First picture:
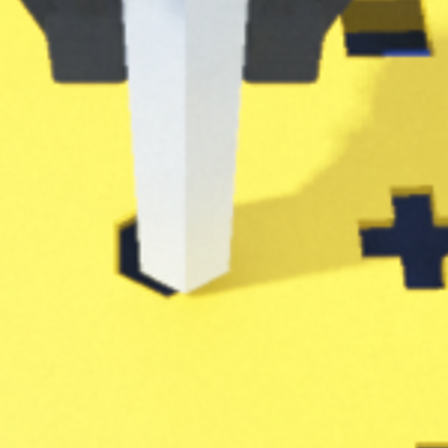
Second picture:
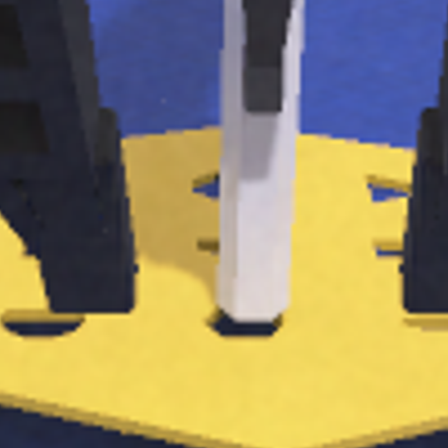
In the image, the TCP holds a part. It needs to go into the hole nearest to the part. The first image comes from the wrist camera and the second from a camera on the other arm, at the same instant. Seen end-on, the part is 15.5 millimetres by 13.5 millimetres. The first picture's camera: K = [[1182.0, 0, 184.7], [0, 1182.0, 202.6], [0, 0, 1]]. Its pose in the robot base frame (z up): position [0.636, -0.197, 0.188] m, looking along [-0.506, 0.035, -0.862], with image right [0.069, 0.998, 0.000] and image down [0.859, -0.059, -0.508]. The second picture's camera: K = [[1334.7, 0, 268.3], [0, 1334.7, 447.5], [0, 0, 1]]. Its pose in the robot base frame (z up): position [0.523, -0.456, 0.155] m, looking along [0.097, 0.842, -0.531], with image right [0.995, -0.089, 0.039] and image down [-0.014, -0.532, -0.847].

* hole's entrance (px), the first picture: [166, 245]
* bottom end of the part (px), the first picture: [185, 249]
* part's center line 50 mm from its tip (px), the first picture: [185, 52]
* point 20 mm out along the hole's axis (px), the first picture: [164, 179]
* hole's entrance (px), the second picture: [244, 320]
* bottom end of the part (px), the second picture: [252, 305]
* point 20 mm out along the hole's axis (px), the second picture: [247, 236]
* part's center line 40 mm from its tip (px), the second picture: [259, 129]
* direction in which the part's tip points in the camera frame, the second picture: [-0.04, 0.85, 0.53]
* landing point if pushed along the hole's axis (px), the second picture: [252, 315]
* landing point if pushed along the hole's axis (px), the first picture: [185, 255]
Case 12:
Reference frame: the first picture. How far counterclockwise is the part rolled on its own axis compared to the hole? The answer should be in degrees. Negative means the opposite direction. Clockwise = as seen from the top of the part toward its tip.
-2
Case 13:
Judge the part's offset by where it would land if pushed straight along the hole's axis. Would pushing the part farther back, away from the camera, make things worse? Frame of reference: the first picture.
No
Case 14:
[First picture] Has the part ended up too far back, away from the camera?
No
